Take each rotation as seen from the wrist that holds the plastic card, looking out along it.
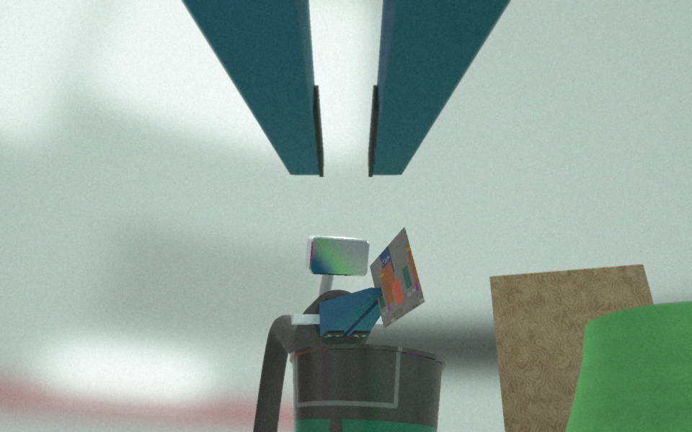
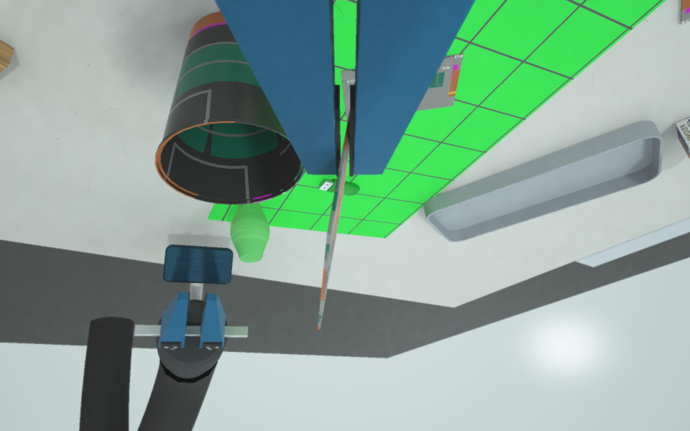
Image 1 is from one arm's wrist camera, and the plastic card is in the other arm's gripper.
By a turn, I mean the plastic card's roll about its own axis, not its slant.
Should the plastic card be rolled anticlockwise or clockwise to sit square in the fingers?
Anticlockwise
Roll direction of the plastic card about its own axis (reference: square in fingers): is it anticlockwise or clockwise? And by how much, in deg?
8° clockwise
